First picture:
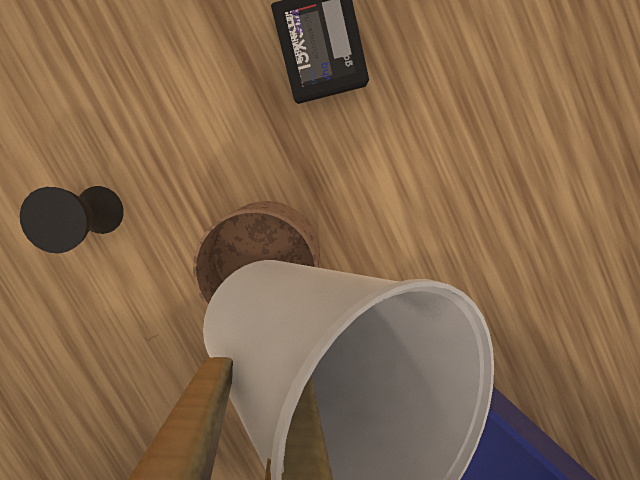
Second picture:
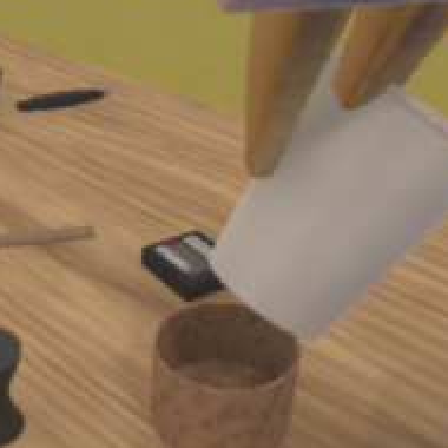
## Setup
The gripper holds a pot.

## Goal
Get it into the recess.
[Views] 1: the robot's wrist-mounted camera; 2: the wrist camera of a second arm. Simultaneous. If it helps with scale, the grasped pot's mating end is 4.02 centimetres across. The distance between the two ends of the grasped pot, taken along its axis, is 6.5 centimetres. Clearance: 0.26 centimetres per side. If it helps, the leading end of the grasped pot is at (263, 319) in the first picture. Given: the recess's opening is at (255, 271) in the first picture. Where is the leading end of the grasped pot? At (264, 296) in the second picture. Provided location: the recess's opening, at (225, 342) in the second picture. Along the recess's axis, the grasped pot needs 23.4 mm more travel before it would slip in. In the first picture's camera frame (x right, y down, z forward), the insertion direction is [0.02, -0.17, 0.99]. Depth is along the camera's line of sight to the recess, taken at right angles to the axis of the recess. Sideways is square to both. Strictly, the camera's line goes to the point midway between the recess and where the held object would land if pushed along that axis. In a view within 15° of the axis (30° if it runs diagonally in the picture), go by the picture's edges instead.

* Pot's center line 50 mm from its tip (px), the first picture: (358, 388)
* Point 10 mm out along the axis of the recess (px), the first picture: (250, 279)
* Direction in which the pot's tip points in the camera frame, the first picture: [-0.55, -0.15, 0.82]
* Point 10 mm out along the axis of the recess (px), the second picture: (228, 317)
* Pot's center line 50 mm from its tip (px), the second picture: (372, 154)
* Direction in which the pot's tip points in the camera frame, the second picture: [-0.55, 0.78, 0.31]
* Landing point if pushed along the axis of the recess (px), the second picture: (257, 357)
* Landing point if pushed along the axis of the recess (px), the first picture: (272, 297)
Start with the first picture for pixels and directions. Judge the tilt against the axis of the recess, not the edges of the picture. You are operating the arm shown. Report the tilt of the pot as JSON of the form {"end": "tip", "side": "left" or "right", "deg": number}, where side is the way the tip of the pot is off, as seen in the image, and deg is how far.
{"end": "tip", "side": "left", "deg": 30}
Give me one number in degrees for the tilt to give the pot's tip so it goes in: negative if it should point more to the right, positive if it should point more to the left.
-30°
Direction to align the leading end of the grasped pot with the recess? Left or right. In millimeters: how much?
Left, 10.3 mm
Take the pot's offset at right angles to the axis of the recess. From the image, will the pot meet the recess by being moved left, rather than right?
Yes
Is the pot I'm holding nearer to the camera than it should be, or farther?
It's farther than it should be.
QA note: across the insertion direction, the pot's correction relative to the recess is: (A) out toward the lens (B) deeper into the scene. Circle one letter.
A
